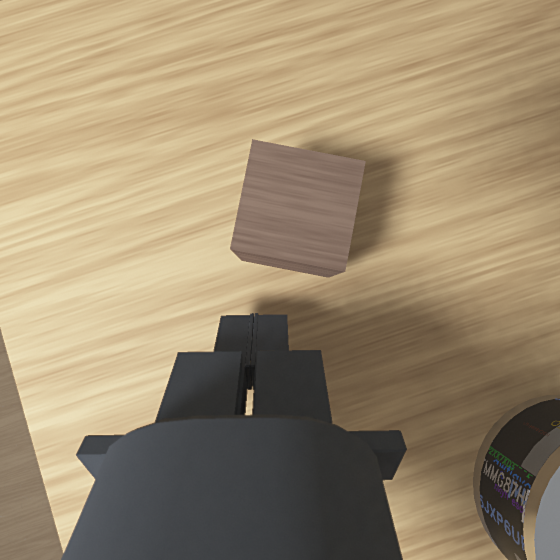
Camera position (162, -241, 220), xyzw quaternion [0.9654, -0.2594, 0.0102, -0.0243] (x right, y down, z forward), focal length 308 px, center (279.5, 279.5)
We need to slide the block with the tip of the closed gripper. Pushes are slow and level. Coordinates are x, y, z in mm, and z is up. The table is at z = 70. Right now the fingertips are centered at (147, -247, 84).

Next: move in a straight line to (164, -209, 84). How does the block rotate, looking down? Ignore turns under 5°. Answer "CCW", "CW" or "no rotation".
CW
